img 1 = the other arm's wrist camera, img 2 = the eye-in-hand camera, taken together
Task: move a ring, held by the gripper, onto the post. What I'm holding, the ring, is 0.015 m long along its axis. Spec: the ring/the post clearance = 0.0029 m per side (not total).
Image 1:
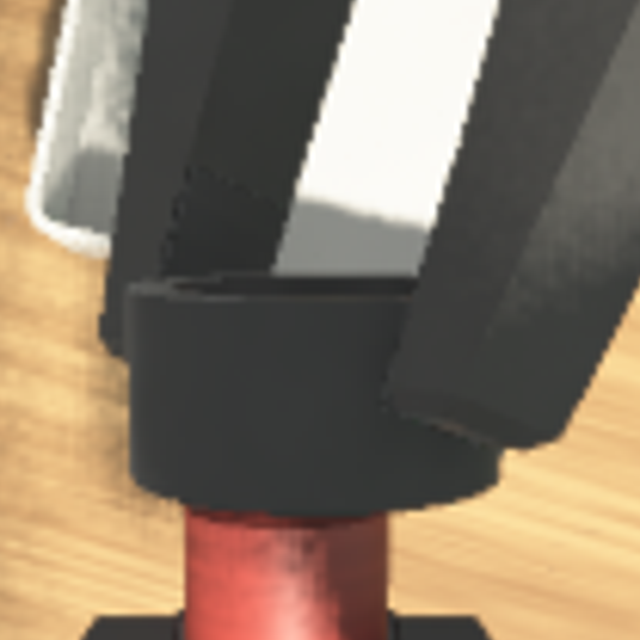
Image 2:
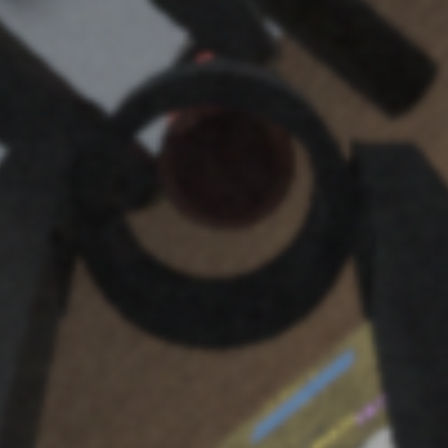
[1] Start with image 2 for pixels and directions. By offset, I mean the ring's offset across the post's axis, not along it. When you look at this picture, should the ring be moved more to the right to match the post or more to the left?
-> right
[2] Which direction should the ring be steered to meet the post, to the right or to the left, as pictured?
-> It should be steered to the right.
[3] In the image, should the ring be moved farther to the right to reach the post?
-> Yes
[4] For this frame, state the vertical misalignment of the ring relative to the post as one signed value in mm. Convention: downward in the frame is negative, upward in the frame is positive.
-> -1.9 mm
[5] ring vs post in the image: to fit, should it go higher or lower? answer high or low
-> high
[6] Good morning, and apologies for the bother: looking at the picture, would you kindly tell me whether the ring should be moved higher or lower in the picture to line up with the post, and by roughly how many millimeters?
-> Higher, by 1.9 mm
